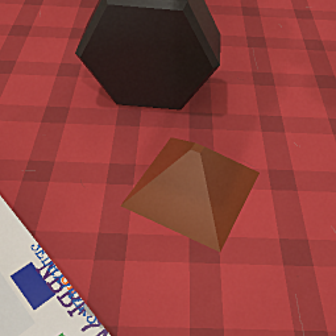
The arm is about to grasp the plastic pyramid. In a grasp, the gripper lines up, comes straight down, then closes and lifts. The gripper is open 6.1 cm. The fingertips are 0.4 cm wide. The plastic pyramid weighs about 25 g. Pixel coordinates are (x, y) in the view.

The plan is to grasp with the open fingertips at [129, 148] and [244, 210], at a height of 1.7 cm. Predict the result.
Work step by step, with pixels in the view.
Way in: clear.
The fingers overlap it by 0.8 cm from their tips.
They meet a corner or a slope.
That's too steep for friction to hold.
Answer: It slips out of the fingers as they lift.
